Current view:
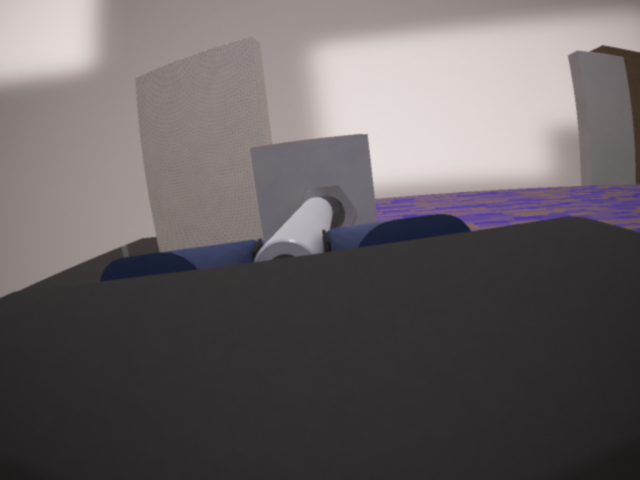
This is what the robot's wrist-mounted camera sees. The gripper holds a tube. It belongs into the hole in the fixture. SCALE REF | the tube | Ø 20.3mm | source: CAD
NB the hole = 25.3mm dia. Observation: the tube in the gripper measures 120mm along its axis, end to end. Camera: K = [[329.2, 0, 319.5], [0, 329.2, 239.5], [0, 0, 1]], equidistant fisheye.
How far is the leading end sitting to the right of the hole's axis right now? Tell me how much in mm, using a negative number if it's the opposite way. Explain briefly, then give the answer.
Leading end at (316, 212), hole at (325, 214)
Gap along the axis ≈ 1.5 mm
Pushed straight in, it lands at (316, 212)
Its miss has a component of 9.4 px to the left
Scale that way ≈ 1.54 px/mm
Offset = 9.4 / 1.54 = 6.1 mm
Answer: -6.1

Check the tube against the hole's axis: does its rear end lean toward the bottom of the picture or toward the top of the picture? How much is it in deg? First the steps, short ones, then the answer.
Leading end at (316, 212)
50 mm back along its center line: (309, 227)
If it were straight, that would be at (322, 227)
The difference has a component of 0.4 px toward the bottom of the picture
At about 1.99 px/mm, that's 0.4 / 1.99 = 0.2 mm
Its rear end leans asin(0.2 / 50) = 0° that way
Answer: 0°

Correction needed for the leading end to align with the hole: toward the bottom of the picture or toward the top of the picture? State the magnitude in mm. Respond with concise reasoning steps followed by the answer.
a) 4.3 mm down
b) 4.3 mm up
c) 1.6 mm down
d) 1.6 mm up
Leading end at (316, 212), hole at (325, 214)
Gap along the axis ≈ 1.5 mm
Pushed straight in, it lands at (316, 212)
Its miss has a component of 2.5 px toward the top of the picture
Scale that way ≈ 1.52 px/mm
Offset = 2.5 / 1.52 = 1.6 mm
Answer: c

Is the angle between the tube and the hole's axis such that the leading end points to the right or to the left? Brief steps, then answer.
Leading end at (316, 212)
50 mm back along its center line: (309, 227)
If it were straight, that would be at (322, 227)
The difference has a component of 13.1 px to the left
At about 2.02 px/mm, that's 13.1 / 2.02 = 6.5 mm
Its rear end leans asin(6.5 / 50) = 7° that way, so its leading end points to the right
Answer: right

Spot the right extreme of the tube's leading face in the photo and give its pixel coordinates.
(332, 213)

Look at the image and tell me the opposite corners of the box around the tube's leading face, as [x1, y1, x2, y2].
[301, 197, 332, 228]

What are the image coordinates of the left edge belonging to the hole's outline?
(306, 215)

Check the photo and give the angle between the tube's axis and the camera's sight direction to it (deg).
9°
